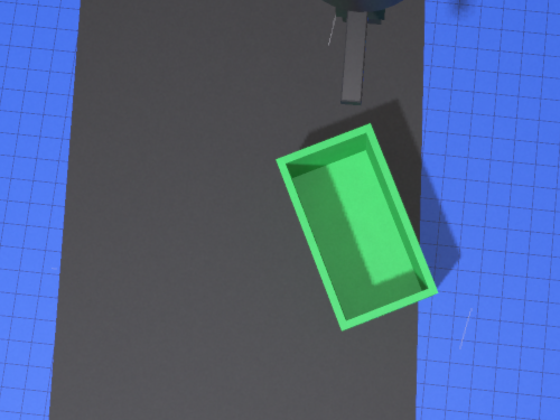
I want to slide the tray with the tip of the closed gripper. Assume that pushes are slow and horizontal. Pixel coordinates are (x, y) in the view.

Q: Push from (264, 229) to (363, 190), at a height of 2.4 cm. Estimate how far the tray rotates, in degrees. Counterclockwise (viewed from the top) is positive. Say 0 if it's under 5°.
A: -41
